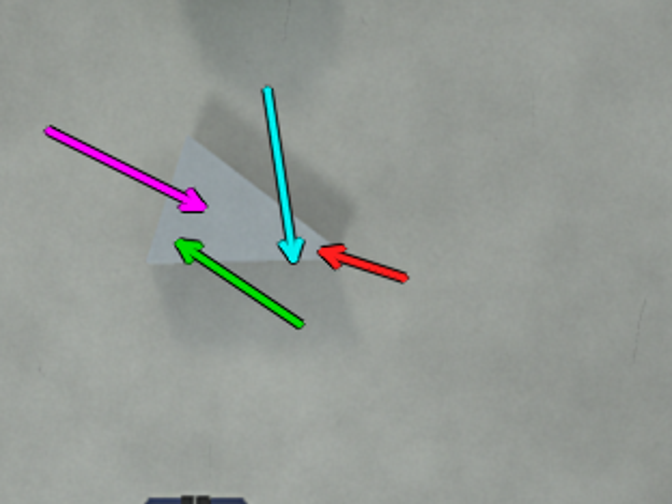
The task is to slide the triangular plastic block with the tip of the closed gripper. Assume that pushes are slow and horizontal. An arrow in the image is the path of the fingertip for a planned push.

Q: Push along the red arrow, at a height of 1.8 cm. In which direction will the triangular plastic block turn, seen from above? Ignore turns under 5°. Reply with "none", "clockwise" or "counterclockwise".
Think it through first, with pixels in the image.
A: The push goes from (403, 277) to (323, 251).
In the image, it goes mostly left.
The center of mass is at (225, 221).
The push's line passes through the center of mass.
Pushing left, through the center of mass, slides it with almost no turn.
Answer: none
